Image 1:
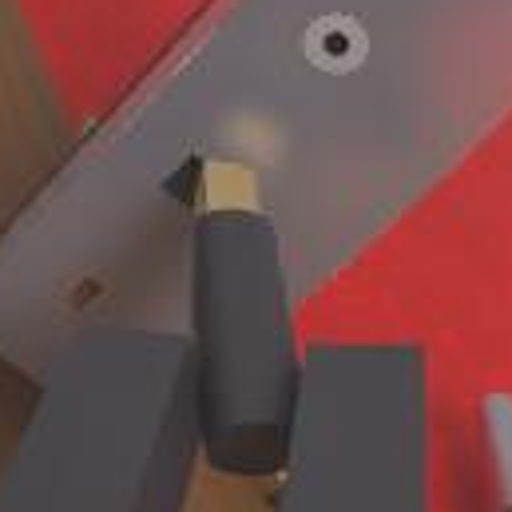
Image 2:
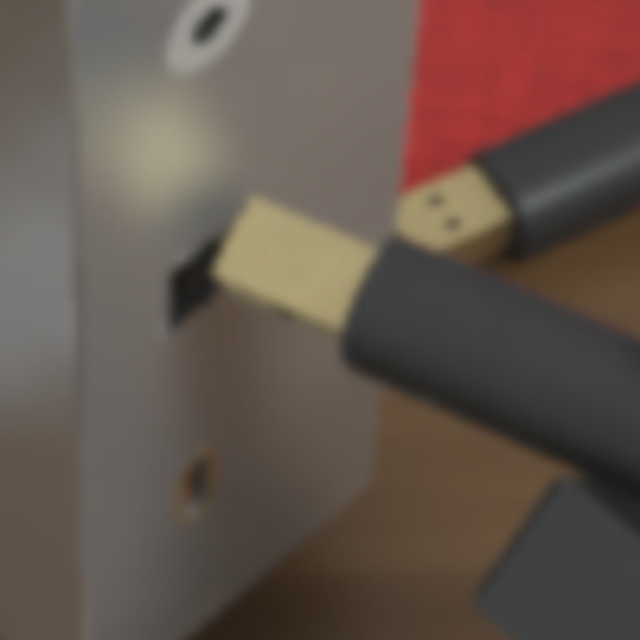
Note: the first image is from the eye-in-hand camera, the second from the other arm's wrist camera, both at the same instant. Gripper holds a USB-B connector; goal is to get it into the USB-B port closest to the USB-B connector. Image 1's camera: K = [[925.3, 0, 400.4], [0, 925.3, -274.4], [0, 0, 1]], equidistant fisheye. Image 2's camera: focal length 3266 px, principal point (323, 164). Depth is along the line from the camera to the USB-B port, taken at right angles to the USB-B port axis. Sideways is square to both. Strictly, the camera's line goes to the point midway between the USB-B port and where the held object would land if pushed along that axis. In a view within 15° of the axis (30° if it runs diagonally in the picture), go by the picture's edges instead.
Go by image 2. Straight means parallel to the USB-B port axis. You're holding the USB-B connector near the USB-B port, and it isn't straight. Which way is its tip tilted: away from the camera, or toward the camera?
toward
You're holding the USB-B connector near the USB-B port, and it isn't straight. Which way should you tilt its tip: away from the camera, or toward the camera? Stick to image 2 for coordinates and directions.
away
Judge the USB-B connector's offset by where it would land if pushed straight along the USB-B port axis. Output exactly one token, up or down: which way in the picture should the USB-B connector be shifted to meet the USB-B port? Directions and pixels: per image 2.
down
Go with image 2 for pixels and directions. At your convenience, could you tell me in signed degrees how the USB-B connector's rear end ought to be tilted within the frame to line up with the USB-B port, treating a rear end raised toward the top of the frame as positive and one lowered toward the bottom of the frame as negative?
-15°
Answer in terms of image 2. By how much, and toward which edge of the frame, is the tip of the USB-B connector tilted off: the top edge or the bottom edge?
15° toward the bottom edge
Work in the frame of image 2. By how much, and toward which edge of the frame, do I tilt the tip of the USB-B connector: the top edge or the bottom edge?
15° toward the top edge
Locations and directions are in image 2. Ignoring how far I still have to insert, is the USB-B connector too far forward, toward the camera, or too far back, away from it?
It's too far forward.
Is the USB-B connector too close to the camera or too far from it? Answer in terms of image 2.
Too close
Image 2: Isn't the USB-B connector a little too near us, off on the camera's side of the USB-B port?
Yes
